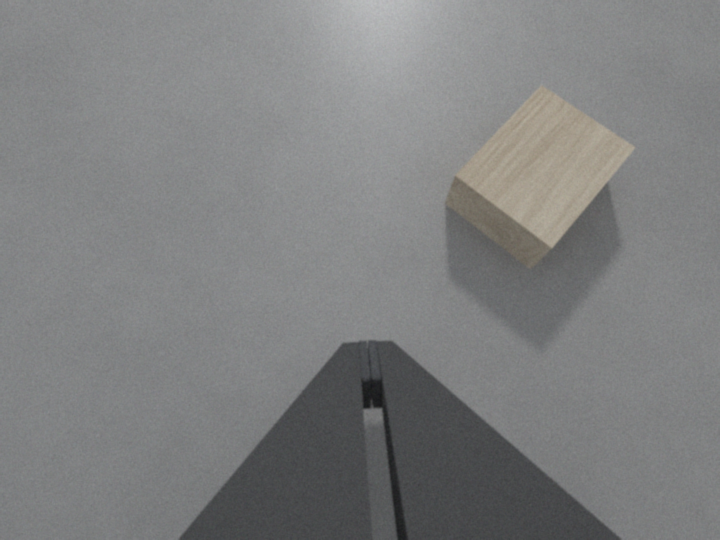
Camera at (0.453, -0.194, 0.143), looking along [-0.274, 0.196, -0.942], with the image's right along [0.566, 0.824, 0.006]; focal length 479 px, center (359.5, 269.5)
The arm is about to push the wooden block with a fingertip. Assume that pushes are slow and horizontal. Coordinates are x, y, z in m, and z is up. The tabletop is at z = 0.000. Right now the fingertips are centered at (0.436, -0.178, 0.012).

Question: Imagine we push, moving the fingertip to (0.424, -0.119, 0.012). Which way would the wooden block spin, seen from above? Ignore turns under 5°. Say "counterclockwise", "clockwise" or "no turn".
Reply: no turn

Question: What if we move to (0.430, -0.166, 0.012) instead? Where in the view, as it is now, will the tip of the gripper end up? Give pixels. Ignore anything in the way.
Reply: (391, 312)

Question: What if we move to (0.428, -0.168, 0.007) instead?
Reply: (381, 313)

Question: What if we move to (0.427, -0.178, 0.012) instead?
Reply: (348, 325)
